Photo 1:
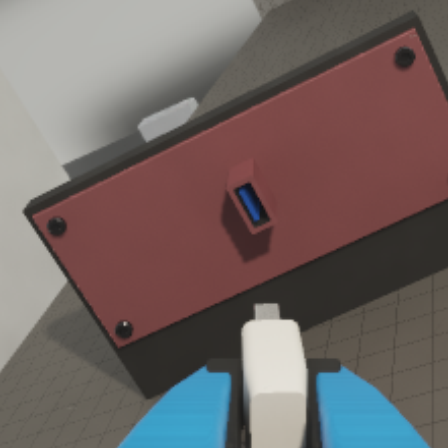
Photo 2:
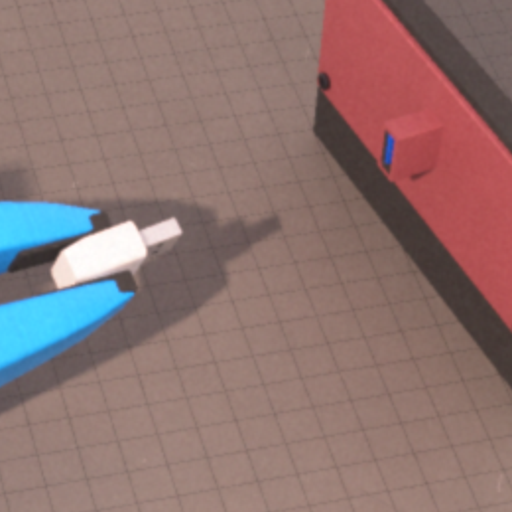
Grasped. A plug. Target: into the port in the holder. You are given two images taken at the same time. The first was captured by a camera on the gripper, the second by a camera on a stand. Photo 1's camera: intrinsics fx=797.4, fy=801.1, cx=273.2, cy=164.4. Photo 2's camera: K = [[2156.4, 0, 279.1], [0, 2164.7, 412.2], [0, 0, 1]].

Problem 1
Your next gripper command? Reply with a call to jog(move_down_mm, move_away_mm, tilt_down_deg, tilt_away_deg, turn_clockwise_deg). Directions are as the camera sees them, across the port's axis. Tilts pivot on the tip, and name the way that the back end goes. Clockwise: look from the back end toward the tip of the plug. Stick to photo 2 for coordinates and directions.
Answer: jog(-3.7, 3.1, -3, 3, -27)
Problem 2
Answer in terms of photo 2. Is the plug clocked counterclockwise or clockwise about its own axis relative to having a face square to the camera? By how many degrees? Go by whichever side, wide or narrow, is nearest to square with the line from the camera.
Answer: Counterclockwise, 15°
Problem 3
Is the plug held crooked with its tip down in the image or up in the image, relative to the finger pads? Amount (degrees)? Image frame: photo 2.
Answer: Up, 4°
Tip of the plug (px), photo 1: [266, 331]
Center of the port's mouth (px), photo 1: [252, 205]
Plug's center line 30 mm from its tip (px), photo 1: [277, 430]
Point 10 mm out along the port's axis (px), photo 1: [251, 220]
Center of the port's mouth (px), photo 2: [387, 152]
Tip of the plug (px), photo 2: [173, 233]
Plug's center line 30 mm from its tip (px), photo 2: [69, 272]
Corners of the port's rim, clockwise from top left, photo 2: [385, 128], [394, 140], [389, 175], [380, 163]
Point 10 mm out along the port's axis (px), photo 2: [355, 162]
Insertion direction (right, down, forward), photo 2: [0.88, -0.31, 0.35]
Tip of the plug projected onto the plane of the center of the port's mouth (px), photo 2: [396, 163]
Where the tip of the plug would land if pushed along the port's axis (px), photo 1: [268, 198]
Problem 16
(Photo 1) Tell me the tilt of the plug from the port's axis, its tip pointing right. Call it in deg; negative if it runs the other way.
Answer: -4
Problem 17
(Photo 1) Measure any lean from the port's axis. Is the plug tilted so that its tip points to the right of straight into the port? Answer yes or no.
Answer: no
